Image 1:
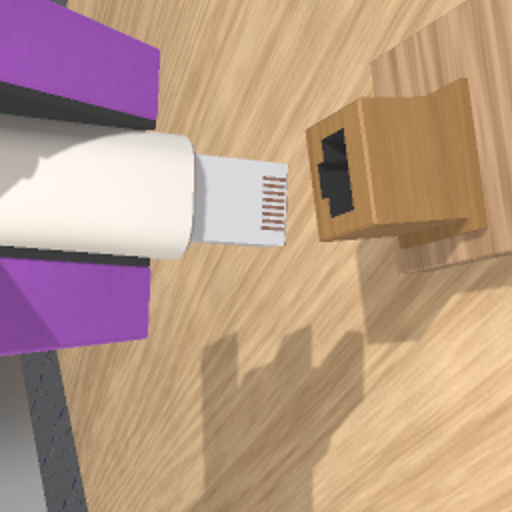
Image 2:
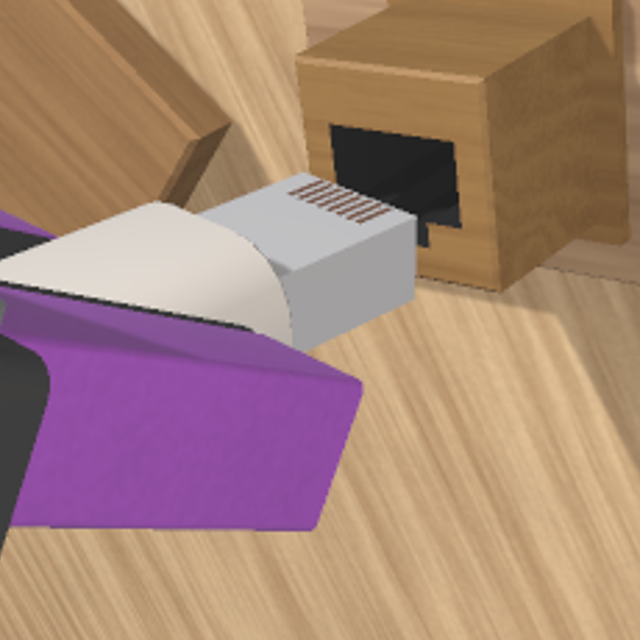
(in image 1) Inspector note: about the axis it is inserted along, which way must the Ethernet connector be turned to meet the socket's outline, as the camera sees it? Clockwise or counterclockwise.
counterclockwise
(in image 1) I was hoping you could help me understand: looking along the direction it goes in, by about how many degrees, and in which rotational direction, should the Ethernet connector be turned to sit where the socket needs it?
6.6° counterclockwise
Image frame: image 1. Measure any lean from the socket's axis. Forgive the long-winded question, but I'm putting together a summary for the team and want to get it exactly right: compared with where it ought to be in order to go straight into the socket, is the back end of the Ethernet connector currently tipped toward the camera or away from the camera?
Toward
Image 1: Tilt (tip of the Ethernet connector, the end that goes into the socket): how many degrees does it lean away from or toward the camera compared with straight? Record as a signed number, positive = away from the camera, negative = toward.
1.8°
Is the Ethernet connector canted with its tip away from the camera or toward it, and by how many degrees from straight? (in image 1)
Tip away from the camera, 1.8°
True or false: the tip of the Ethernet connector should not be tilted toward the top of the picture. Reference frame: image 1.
False
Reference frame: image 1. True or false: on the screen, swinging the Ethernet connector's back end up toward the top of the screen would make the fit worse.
True
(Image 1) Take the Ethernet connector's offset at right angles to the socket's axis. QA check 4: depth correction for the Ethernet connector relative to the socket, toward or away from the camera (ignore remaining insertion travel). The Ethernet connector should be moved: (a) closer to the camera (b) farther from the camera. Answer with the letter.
b
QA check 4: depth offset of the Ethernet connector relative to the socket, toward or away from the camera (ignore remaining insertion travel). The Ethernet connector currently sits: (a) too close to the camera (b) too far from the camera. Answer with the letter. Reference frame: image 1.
a
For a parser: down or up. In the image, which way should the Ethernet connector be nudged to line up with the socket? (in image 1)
up
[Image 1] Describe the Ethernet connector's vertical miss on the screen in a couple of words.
Too far down
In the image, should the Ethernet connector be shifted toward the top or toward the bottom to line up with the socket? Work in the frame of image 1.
Toward the top
